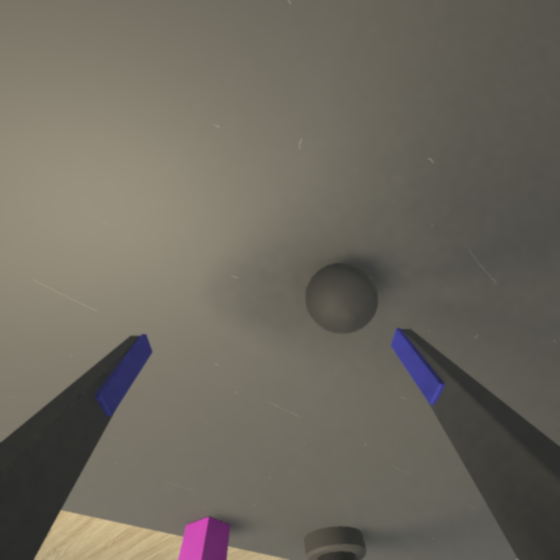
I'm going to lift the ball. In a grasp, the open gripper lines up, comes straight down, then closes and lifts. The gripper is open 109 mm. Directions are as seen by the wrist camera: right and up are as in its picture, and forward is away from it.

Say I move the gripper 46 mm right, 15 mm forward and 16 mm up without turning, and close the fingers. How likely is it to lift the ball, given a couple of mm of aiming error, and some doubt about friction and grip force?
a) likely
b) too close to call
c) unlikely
a

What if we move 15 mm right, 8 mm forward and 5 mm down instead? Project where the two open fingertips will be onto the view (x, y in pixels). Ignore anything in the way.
(190, 349) and (414, 343)
